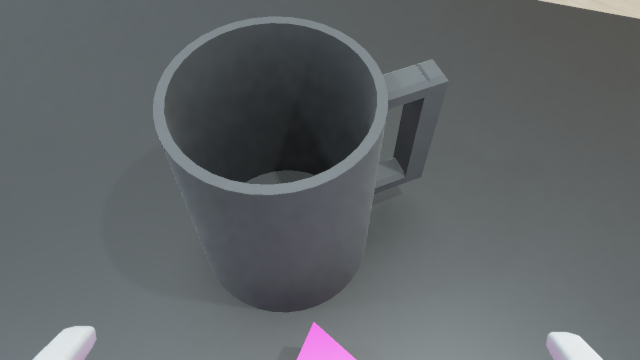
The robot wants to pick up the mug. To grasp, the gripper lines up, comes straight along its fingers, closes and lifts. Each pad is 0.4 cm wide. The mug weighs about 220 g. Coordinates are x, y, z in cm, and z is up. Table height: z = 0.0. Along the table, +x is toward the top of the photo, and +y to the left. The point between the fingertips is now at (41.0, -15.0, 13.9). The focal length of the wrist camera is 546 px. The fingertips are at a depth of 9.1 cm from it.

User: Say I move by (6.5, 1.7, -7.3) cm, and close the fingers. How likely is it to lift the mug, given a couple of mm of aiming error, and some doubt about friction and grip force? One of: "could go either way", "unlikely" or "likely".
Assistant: unlikely
